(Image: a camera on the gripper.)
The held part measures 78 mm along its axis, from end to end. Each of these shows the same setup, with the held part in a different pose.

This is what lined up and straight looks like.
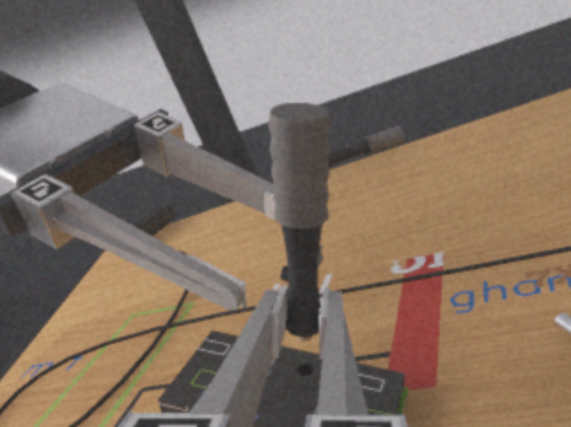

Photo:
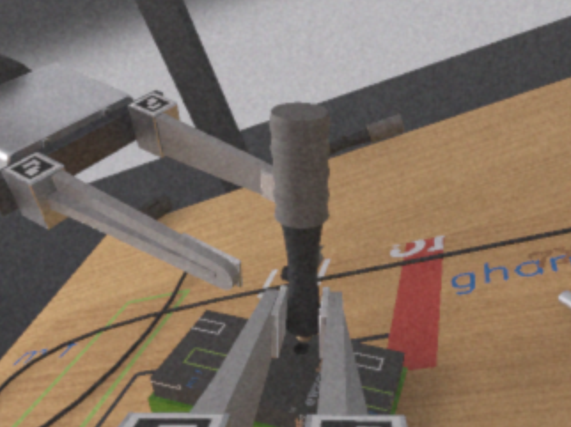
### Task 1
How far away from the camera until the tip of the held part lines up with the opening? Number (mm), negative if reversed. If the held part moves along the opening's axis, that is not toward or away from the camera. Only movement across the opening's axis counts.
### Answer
1.0
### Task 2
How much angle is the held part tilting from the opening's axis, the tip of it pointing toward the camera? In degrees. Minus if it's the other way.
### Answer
0
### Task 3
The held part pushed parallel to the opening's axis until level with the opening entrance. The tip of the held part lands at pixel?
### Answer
(305, 350)
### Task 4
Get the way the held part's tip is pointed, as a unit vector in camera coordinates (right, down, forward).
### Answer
[-0.05, 0.81, 0.59]
